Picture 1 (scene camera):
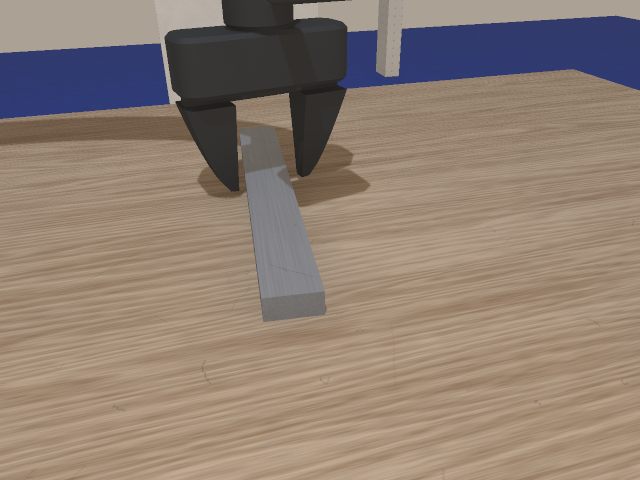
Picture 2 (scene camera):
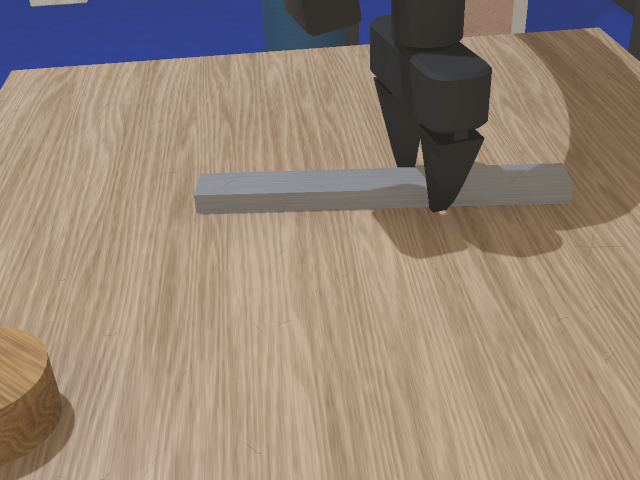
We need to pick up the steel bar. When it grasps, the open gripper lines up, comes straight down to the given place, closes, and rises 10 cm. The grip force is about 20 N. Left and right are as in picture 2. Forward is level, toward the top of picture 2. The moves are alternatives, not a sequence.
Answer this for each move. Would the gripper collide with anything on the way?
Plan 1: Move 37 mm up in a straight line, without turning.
No.
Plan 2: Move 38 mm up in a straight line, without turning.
No.
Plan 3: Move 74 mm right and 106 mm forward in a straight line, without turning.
Yes.
